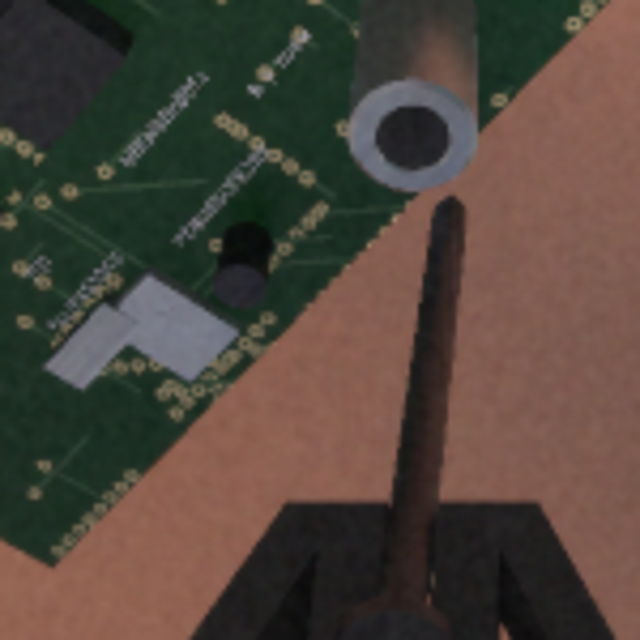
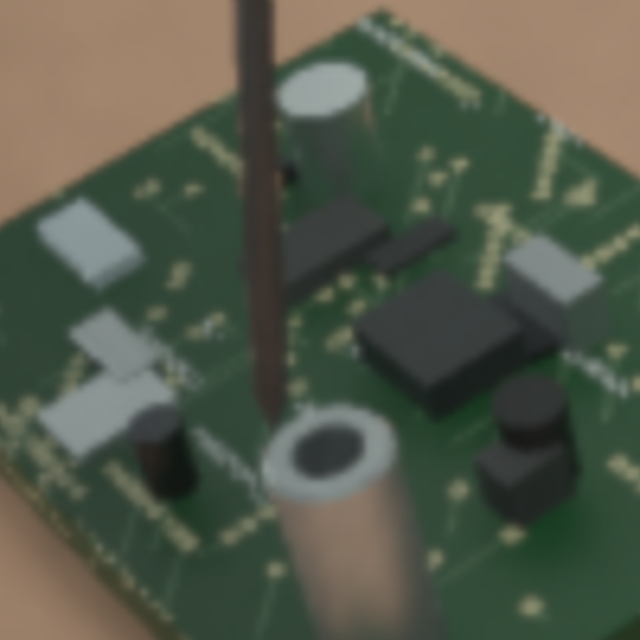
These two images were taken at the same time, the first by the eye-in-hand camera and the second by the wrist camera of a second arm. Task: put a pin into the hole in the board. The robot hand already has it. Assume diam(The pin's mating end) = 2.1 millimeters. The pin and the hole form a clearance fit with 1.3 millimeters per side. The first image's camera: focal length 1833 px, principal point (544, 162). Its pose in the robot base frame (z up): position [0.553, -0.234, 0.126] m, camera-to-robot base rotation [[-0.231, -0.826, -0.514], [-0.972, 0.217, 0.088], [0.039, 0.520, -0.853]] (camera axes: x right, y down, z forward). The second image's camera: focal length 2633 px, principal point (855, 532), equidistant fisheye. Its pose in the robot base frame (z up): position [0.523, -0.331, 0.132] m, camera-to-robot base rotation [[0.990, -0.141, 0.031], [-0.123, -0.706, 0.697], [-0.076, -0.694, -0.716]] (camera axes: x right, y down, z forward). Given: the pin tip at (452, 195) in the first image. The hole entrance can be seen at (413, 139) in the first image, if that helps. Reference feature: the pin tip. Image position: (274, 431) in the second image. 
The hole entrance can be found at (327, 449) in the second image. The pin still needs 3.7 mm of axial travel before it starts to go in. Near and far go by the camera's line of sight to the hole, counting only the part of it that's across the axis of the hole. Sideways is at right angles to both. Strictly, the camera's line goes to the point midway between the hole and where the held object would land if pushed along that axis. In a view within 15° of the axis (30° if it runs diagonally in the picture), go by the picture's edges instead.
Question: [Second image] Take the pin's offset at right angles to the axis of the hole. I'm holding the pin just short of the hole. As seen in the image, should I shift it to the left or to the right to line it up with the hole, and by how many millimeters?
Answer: To the right, 2.7 mm
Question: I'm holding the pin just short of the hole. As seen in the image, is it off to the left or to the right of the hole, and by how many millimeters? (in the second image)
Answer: To the left, 2.7 mm
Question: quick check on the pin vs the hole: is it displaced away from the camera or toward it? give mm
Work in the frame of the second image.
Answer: toward the camera, 1.4 mm
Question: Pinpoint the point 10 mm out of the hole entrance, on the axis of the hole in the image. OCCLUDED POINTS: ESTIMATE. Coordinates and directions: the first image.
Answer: (409, 228)
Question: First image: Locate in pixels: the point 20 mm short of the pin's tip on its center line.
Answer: (434, 343)
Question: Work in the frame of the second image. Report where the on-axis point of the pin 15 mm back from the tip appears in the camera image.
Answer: (262, 229)
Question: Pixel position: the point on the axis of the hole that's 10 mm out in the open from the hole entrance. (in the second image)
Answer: (290, 323)
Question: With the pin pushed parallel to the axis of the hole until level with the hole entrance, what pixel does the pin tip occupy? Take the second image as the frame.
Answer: (288, 477)
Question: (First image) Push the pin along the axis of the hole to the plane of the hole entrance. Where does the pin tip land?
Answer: (452, 163)
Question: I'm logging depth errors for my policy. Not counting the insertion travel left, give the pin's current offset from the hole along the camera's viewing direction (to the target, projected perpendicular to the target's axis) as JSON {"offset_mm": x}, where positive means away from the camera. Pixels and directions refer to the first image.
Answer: {"offset_mm": 1.7}
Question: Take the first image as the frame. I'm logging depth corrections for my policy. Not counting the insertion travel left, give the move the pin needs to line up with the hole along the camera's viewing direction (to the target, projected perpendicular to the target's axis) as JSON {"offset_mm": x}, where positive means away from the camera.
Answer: {"offset_mm": -1.7}
